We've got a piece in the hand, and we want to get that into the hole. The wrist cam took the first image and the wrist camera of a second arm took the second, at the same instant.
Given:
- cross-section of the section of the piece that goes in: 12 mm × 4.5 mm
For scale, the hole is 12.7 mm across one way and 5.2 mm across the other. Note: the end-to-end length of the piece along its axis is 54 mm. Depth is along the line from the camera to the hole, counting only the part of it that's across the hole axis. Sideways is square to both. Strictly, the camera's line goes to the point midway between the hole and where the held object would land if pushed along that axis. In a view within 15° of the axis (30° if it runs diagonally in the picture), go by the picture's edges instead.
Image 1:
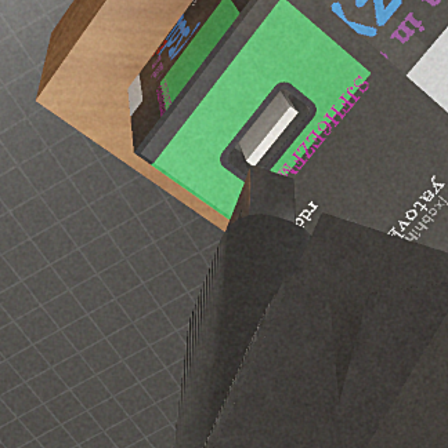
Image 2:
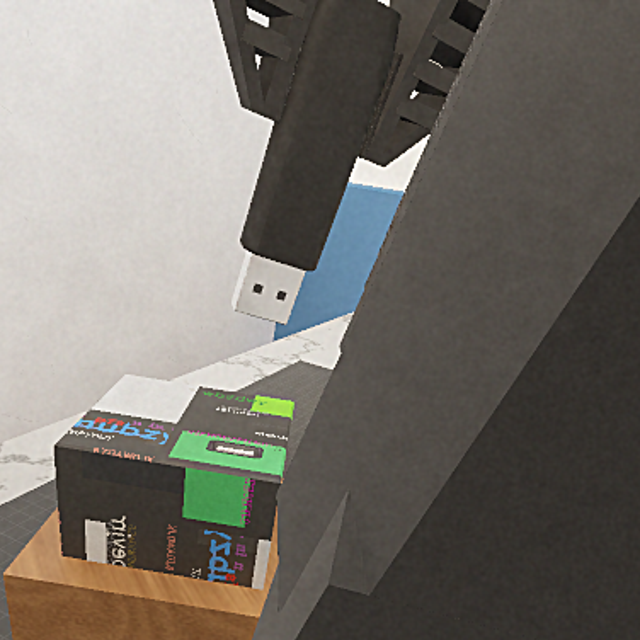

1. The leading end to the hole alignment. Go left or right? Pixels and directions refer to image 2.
left

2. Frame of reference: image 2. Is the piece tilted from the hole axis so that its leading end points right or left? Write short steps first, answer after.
Leading end at [258, 314]
50 mm back along its center line: [354, 25]
If it were straight, that would be at [295, 9]
The difference has a component of 60.0 px right
At about 5.99 px/mm, that's 60.0 / 5.99 = 10.0 mm
Its tail end leans asin(10.0 / 50) = 12° that way, so its leading end points left
Final answer: left

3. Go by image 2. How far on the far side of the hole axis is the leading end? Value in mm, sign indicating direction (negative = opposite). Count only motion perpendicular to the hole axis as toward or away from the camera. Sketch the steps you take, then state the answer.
Image 2: leading end at [258, 314], hole at [235, 449]
Image 1: leading end at [252, 220], hole at [267, 134]
Let g be the gap along the axis, d the offset away from image 2's camera, and s the offset to the right in image 2
s ≈ 1.8 mm
In image 2 it looks 29.1 mm out along the axis: 0.9 g + 0.44 d = 29.1
In image 1 it looks 6.8 mm out along the axis: 0.34 g + 0.82 d + 0.46 s = 6.8
Solving: g = 36.1 mm, d = -7.7 mm
Final answer: -7.7

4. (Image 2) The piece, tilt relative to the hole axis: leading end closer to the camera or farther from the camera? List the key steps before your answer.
If it were straight, the piece would be seen about 77° from end-on
It's seen about 75° from end-on
Its tail end leans 77 - 75 = 2° closer to the camera, so its leading end points farther from the camera
Final answer: farther

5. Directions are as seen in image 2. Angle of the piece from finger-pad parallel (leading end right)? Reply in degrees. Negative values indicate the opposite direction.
0

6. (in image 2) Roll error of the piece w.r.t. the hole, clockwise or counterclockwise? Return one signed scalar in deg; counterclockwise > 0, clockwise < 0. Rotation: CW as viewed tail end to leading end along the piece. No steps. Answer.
+20

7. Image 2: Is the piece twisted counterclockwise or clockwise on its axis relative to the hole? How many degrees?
counterclockwise, 20 degrees
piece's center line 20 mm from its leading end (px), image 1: [249, 344]
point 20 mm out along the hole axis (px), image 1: [294, 186]
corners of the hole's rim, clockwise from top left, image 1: [283, 86], [311, 109], [253, 180], [224, 159]
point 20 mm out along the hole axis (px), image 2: [243, 374]
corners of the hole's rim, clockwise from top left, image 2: [213, 441], [260, 448], [258, 457], [209, 449]
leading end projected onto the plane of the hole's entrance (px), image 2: [240, 463]
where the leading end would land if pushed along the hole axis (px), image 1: [214, 117]
